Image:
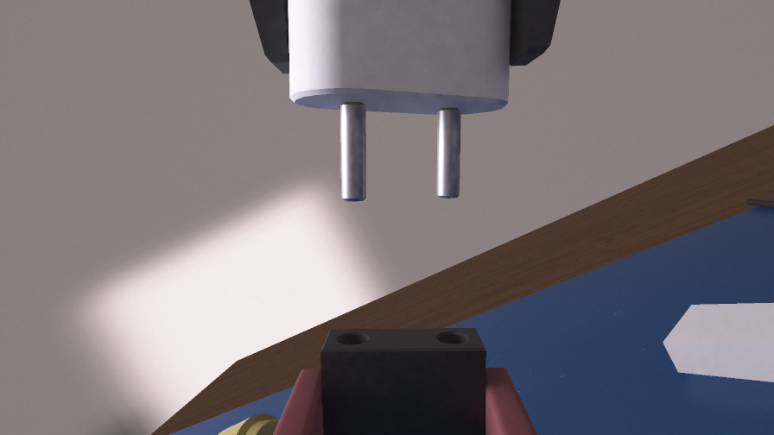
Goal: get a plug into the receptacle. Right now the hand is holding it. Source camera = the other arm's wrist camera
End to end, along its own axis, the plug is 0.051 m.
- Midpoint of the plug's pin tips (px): x=403, y=199
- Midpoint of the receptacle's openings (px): x=402, y=337
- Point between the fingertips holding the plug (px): x=406, y=64
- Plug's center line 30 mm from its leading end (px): x=403, y=28
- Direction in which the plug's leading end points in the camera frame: [0.00, 0.99, 0.11]
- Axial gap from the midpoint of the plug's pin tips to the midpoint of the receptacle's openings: 26.6 mm
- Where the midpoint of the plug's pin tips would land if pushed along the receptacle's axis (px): x=405, y=338
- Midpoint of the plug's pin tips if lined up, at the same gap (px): x=400, y=199
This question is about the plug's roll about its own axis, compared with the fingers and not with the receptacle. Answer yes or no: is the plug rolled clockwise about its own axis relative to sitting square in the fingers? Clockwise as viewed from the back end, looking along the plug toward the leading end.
No
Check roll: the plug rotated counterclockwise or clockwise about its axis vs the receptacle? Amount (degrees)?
Counterclockwise, 24.8°
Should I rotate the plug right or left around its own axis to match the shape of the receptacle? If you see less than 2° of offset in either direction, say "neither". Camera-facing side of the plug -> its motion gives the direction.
Left
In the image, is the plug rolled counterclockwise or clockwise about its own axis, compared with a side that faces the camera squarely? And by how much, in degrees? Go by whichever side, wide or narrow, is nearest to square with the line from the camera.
Counterclockwise, 25.2°
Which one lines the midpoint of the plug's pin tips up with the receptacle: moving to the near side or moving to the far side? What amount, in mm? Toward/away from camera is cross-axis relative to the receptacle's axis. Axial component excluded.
Far side, 0.4 mm
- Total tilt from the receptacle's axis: 1.1°
